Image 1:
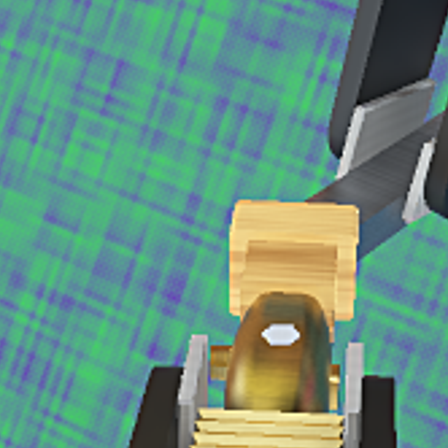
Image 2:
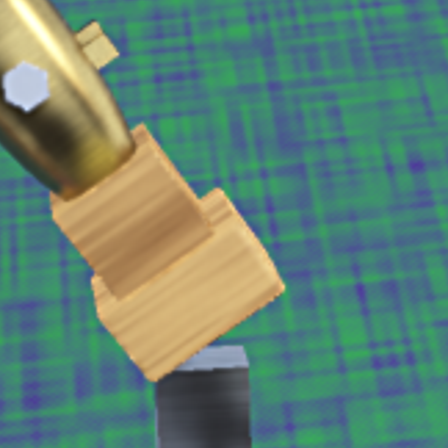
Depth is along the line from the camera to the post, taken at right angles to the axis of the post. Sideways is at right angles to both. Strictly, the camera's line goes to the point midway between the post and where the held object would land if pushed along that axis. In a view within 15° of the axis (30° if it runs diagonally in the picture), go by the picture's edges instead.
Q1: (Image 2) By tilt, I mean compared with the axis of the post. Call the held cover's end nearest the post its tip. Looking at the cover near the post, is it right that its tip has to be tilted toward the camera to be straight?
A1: Yes

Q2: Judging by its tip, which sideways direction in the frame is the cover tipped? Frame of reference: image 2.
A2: Right

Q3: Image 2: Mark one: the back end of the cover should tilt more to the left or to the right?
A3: right

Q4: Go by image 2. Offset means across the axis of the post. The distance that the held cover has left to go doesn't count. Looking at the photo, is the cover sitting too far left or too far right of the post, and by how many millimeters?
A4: Too far right, 1.4 mm

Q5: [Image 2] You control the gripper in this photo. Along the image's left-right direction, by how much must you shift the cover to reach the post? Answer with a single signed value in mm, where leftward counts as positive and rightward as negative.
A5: +1.4 mm
